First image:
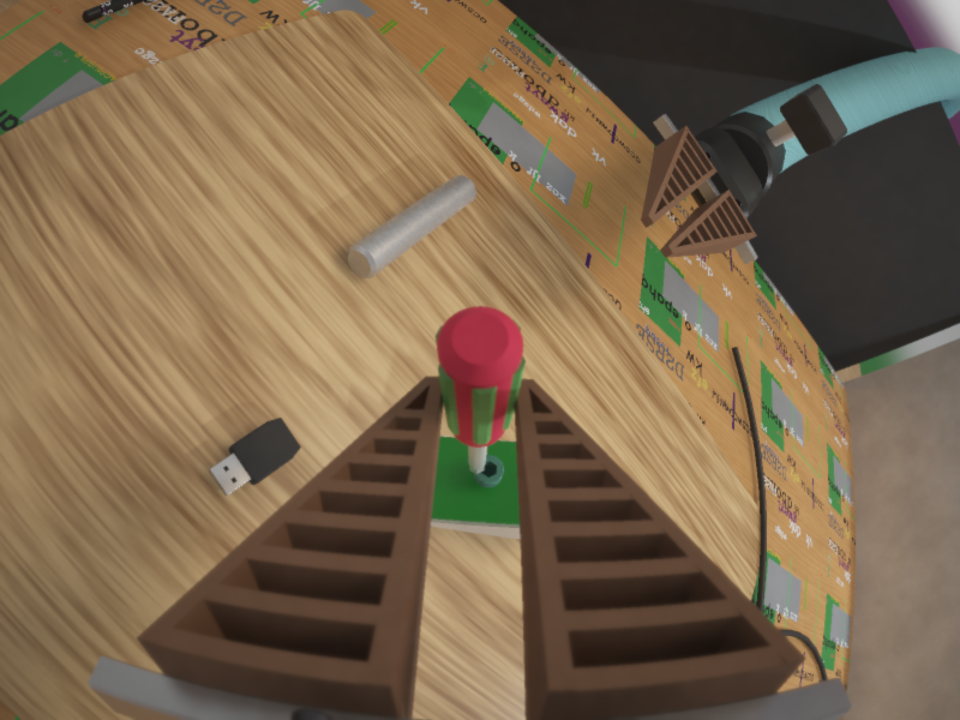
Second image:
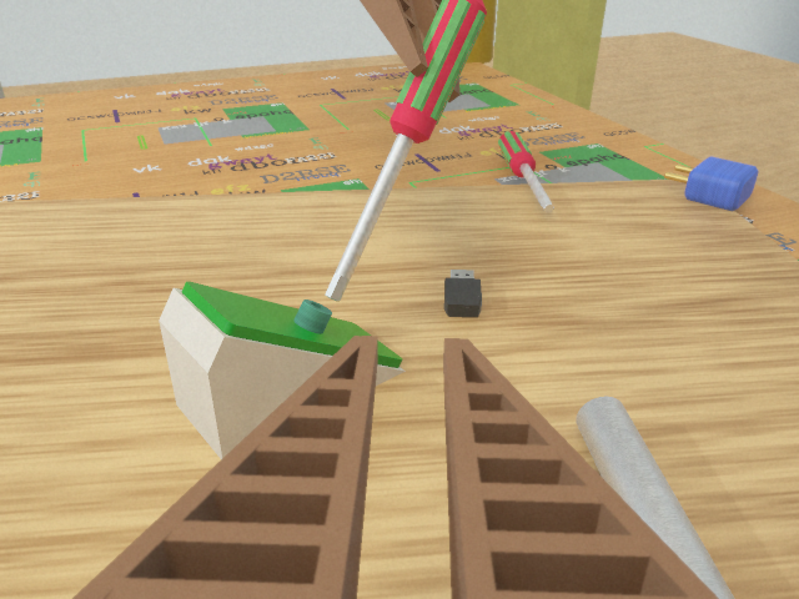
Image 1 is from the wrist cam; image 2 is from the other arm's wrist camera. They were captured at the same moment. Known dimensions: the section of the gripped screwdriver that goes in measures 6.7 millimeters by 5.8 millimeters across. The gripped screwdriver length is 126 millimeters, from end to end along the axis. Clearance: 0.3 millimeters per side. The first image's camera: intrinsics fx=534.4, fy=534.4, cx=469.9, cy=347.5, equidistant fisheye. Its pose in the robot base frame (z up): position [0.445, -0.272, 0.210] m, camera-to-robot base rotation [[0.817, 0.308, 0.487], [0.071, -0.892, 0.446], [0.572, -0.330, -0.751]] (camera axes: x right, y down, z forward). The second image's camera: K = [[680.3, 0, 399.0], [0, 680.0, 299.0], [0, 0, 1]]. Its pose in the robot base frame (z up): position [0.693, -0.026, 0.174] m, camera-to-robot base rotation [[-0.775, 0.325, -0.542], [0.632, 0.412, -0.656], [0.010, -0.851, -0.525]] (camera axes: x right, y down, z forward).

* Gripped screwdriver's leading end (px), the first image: [476, 466]
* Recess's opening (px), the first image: [489, 469]
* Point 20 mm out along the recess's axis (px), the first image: [492, 457]
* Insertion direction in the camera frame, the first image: [-0.03, 0.44, 0.90]
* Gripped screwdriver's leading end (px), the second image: [332, 298]
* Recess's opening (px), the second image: [318, 306]
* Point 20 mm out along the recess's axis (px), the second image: [340, 260]
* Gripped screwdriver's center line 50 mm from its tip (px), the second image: [385, 182]
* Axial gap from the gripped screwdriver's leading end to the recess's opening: 4.3 mm
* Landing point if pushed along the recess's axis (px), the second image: [327, 308]
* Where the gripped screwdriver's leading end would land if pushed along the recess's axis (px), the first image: [476, 469]

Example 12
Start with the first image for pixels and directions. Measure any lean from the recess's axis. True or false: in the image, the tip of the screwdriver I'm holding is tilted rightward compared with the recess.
True

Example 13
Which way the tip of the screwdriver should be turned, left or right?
It should be turned to the left.

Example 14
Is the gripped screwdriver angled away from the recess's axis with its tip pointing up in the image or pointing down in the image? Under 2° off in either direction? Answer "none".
Up

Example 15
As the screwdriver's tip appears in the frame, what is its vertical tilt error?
Tip tilted up

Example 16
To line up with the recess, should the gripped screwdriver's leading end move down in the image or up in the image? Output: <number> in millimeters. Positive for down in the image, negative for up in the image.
0.1

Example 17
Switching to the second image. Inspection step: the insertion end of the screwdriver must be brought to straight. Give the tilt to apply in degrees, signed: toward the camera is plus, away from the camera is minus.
-3°

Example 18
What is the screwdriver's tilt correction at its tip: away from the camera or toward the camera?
The tip needs 3° away from the camera.
